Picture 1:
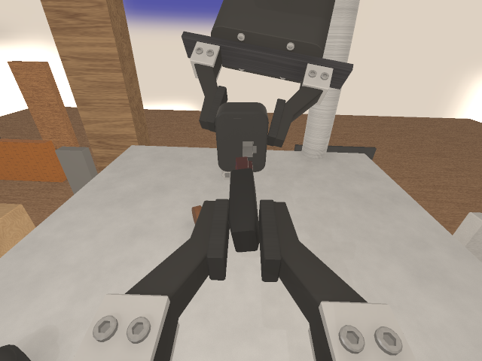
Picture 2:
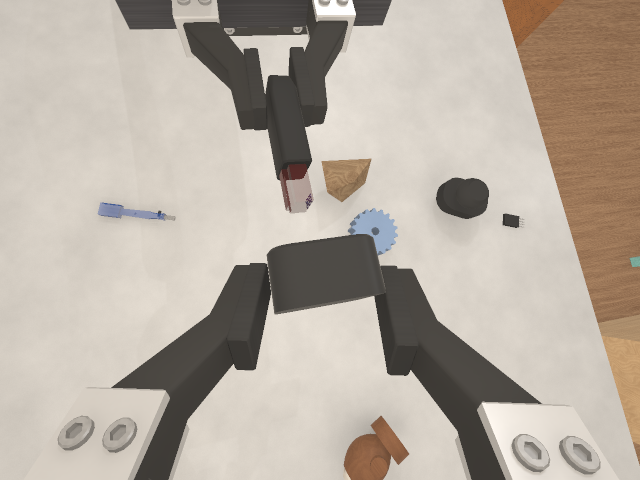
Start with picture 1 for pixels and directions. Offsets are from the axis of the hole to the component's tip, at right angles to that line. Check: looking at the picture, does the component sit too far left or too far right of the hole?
Too far left

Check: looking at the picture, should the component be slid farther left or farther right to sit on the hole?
Farther right

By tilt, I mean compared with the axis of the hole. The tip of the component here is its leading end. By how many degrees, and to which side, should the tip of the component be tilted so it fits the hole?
2° to the right

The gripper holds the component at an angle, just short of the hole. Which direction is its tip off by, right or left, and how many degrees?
Left, 2 degrees

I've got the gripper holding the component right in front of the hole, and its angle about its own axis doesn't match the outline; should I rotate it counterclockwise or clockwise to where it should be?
Rotate it 8° clockwise.

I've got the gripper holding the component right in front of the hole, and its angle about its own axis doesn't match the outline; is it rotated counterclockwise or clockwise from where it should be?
It's rotated 8° counterclockwise from where it should be.

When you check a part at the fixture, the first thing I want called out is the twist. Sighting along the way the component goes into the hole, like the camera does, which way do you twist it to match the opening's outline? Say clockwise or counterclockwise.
clockwise
